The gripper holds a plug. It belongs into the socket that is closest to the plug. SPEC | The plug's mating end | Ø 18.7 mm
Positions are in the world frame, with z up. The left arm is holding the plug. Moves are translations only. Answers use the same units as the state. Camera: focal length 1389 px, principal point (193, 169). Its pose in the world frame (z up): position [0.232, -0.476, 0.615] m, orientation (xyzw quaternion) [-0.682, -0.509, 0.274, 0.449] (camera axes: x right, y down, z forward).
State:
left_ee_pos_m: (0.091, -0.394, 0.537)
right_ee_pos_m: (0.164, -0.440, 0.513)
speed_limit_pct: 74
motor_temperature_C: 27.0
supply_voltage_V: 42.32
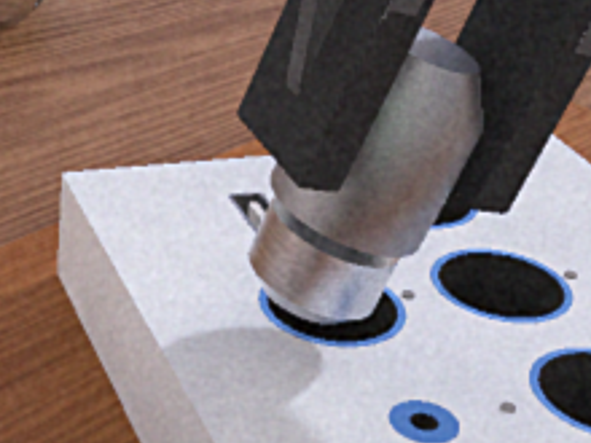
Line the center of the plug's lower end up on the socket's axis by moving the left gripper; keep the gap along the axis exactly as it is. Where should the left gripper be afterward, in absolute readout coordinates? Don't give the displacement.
(0.086, -0.386, 0.537)
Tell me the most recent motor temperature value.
27.0 C
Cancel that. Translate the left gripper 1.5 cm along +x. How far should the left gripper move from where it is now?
(0.015, 0.000, 0.000)
